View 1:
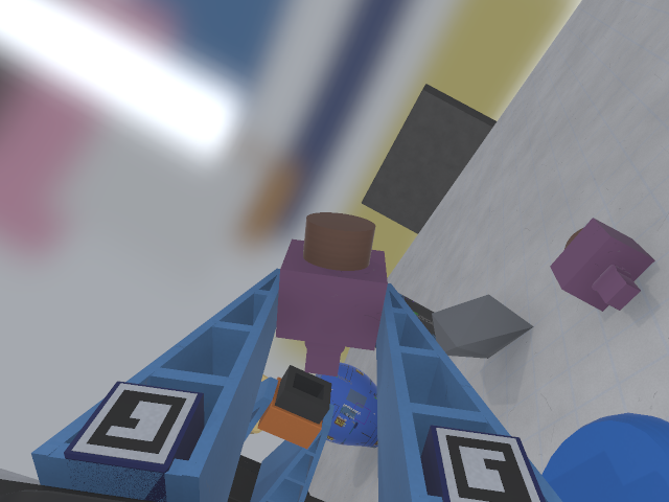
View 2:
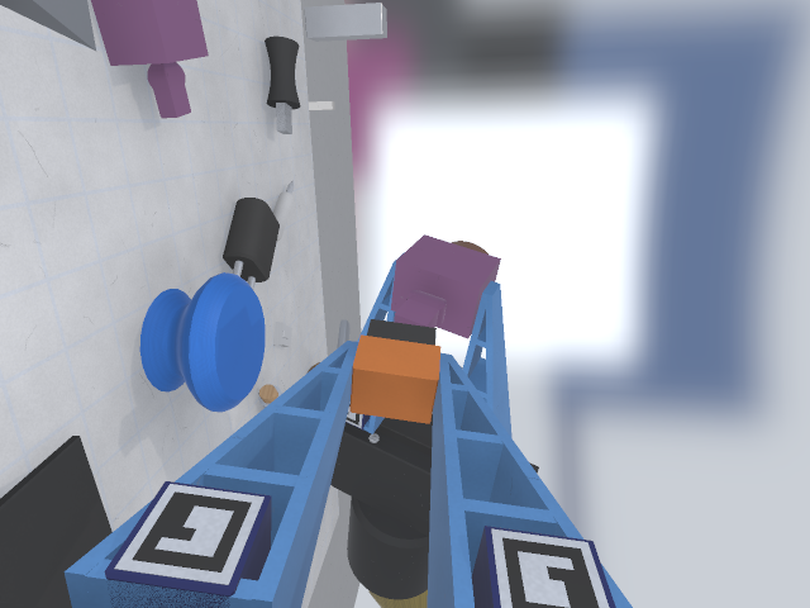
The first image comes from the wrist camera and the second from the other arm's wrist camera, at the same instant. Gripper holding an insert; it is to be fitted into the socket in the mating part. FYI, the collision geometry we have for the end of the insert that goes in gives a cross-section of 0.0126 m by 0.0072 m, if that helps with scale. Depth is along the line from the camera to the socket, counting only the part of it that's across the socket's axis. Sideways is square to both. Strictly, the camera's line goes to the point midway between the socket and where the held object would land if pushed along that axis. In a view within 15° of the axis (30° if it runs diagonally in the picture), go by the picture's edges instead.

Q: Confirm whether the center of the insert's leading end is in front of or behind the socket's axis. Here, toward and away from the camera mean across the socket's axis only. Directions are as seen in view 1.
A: in front
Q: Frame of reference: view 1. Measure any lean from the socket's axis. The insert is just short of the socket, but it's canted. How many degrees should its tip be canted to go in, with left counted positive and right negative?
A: +19°
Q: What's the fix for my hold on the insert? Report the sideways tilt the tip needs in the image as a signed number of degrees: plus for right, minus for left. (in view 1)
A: -19°
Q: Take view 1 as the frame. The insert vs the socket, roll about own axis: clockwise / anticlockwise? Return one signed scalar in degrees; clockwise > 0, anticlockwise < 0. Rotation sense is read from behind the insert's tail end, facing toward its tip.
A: 0
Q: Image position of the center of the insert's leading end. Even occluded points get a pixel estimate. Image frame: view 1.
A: [321, 368]
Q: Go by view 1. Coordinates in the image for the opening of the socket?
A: [309, 386]
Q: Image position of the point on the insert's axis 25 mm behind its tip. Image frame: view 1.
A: [328, 314]
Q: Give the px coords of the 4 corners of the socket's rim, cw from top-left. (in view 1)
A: [295, 372], [324, 385], [323, 400], [292, 387]
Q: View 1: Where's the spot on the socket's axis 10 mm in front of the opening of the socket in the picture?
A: [319, 369]
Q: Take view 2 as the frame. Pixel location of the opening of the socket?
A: [401, 342]
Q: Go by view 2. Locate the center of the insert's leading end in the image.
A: [409, 327]
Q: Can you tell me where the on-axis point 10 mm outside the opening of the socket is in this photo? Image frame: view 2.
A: [404, 322]
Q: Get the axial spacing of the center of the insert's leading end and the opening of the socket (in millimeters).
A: 17.0 mm
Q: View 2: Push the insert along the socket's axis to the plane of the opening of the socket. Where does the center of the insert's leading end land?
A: [404, 360]
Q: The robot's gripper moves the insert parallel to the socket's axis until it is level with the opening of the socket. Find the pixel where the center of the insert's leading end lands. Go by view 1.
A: [302, 397]
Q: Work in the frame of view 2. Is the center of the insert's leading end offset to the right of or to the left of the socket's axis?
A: right
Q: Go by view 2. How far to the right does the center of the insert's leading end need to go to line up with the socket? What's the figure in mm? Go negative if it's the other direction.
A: -1.9
